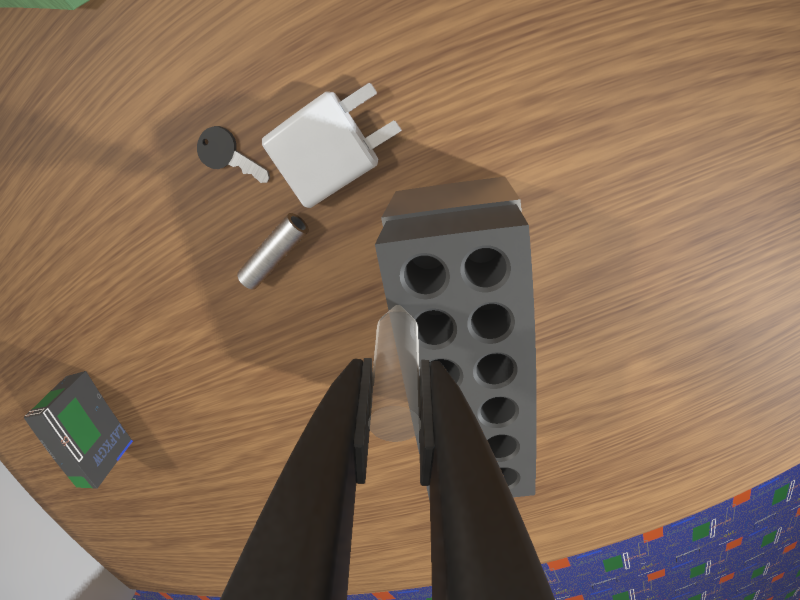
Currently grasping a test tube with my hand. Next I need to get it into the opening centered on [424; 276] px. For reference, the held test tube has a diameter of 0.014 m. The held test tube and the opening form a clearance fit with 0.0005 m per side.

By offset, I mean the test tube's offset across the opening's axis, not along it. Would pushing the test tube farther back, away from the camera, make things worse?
Yes

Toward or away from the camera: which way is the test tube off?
Away from the camera

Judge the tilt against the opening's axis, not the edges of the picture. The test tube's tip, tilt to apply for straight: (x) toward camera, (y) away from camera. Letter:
y

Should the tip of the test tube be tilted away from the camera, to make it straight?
Yes
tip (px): x=397, y=308
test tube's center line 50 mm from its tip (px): x=395, y=405
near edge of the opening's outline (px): x=428, y=257
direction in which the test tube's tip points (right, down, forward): [0.01, -0.51, 0.86]
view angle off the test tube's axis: 32 degrees
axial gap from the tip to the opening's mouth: 0.4 mm
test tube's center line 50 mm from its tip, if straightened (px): x=377, y=392
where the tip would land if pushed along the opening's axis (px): x=398, y=308
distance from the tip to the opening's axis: 16.2 mm
